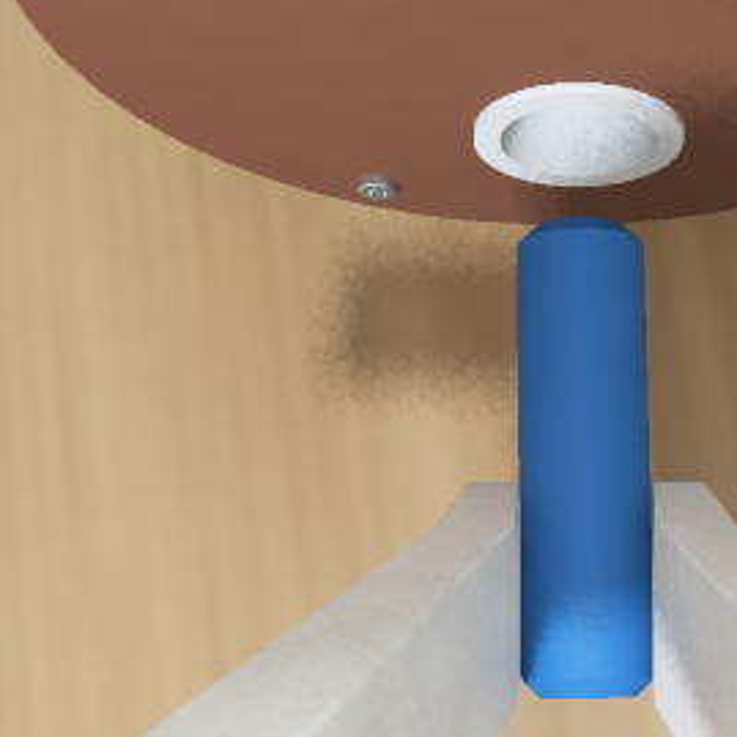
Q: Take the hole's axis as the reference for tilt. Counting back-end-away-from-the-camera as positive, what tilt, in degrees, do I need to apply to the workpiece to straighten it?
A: -5.1 degrees

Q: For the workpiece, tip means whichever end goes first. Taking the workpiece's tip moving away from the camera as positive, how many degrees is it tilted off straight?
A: -5.1°

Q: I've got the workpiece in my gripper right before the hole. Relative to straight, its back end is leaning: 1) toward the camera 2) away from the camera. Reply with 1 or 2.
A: 2

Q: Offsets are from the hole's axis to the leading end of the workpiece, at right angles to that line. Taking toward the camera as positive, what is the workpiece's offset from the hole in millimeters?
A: -2.4 mm

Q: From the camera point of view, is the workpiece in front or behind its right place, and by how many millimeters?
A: Behind, 2.4 mm
